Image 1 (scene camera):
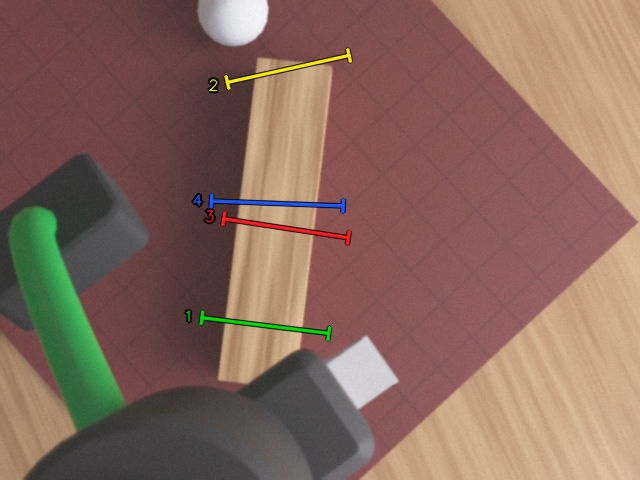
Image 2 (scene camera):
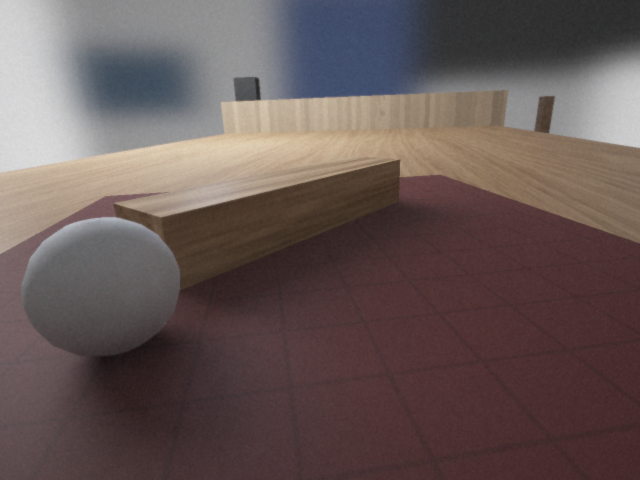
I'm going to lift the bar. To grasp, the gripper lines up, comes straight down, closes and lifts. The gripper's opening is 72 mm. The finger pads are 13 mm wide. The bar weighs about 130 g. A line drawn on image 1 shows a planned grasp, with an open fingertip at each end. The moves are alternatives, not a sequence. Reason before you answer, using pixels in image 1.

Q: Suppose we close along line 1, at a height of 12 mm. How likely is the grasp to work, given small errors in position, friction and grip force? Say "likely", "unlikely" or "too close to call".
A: Open fingertips: [201, 317] and [328, 333]
Way in: clear.
The fingers overlap it by 19 mm from their tips.
Width at the pads: 40 mm
Once gripped, the pads press on it head-on.
Weight: about 130 g
Center of mass: [276, 223], 58 mm horizontally from the middle of where it's gripped
The pads can hold that.
Answer: likely

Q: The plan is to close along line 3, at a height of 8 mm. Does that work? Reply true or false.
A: Open fingertips: [223, 218] and [348, 237]
Way in: clear.
The fingers overlap it by 23 mm from their tips.
Width at the pads: 41 mm
Once gripped, the pads press on it head-on.
Weight: about 130 g
Center of mass: [276, 223], 1 mm horizontally from the middle of where it's gripped
The pads can hold that.
Answer: true
